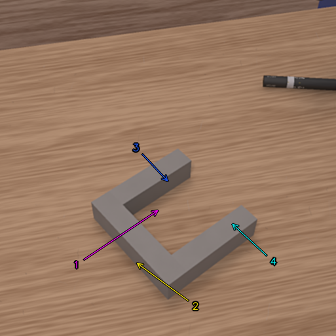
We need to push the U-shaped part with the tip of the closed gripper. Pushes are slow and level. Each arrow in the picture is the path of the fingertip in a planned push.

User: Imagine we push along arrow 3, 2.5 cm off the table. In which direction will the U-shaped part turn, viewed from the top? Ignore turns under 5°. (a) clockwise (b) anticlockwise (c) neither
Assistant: a
